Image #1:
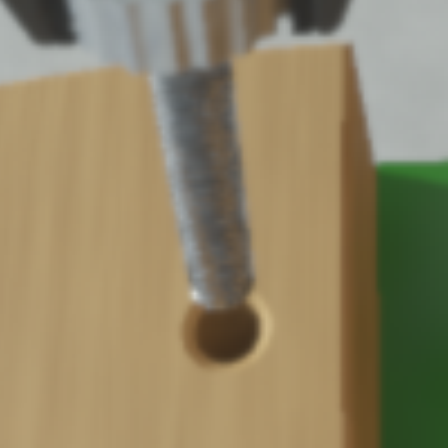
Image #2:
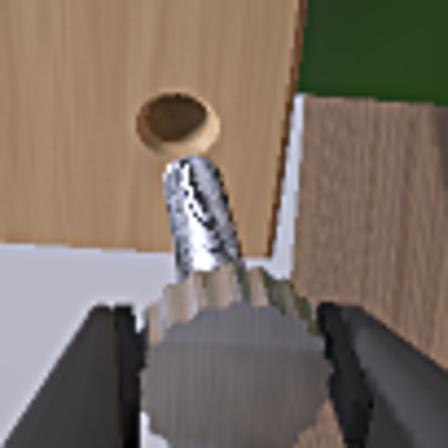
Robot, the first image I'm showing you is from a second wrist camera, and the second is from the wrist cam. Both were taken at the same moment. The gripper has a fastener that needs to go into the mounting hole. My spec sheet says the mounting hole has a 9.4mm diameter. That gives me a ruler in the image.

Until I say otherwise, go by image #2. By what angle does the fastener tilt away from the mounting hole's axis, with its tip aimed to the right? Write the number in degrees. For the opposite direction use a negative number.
-6
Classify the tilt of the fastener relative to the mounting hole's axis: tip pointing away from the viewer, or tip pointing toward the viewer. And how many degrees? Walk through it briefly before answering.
Tip at [192, 180]
30 mm back along its center line: [215, 290]
If it were straight, that would be at [181, 355]
The difference has a component of 55.6 px toward the viewer
At about 5.74 px/mm, that's 55.6 / 5.74 = 9.7 mm
Its rear end leans asin(9.7 / 30) = 19° that way, so its tip points away from the viewer
Final answer: away, 19 degrees
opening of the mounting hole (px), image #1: [225, 327]
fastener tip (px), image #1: [223, 284]
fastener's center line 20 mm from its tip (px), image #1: [205, 169]
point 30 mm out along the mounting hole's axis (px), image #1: [162, 251]
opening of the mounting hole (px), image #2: [177, 125]
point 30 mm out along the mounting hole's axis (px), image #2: [165, 279]
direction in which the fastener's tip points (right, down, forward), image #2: [0.00, -0.43, 0.90]
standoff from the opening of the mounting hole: 13.3 mm
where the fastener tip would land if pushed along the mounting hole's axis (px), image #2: [196, 118]
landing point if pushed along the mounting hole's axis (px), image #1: [245, 314]
